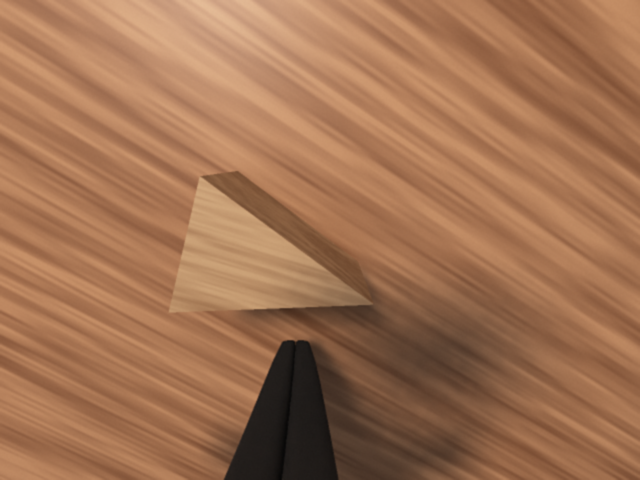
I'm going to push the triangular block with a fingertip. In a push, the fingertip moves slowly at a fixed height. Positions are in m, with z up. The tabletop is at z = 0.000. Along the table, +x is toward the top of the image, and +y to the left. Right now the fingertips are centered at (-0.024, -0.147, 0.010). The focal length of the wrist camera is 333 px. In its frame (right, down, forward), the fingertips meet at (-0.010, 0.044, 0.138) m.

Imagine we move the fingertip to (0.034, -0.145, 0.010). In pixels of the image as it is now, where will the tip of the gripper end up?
(286, 205)

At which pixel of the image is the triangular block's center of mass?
(261, 248)

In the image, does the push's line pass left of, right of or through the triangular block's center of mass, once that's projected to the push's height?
Right of it

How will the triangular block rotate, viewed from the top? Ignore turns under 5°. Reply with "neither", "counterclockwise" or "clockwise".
counterclockwise

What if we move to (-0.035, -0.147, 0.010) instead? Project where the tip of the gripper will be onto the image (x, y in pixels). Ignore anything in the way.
(296, 367)
